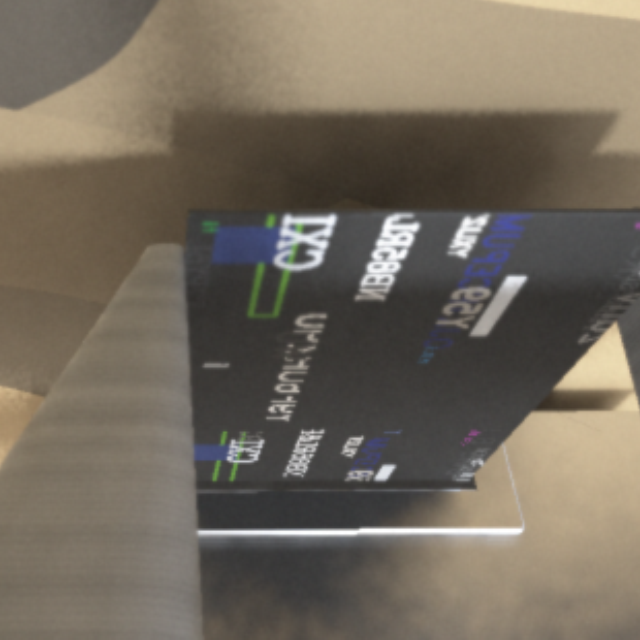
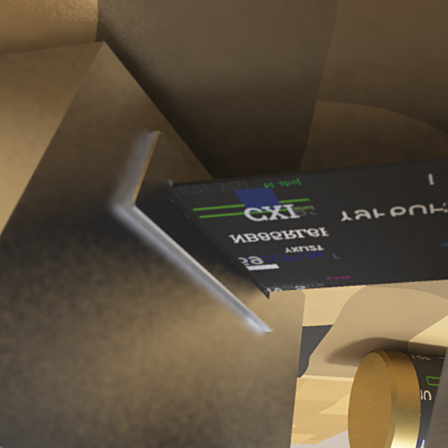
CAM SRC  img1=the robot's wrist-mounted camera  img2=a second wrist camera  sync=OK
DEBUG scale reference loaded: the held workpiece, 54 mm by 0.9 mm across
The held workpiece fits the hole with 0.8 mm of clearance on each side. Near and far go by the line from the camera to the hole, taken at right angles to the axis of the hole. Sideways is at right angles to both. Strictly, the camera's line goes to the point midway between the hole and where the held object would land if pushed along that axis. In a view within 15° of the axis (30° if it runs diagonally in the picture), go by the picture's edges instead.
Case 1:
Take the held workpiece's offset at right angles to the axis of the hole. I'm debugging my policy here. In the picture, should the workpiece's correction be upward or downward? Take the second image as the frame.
Downward

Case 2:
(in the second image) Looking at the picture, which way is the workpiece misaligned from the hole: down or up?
Up

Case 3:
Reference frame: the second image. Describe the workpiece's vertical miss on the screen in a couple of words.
Too far up
